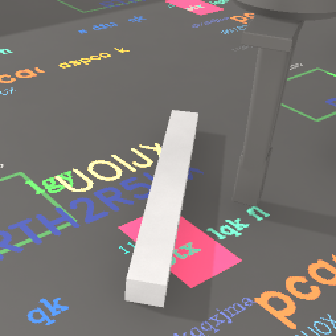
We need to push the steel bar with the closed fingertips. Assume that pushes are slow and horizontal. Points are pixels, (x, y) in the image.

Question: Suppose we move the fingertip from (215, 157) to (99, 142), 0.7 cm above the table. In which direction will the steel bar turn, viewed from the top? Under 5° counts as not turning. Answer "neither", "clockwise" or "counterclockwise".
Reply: counterclockwise
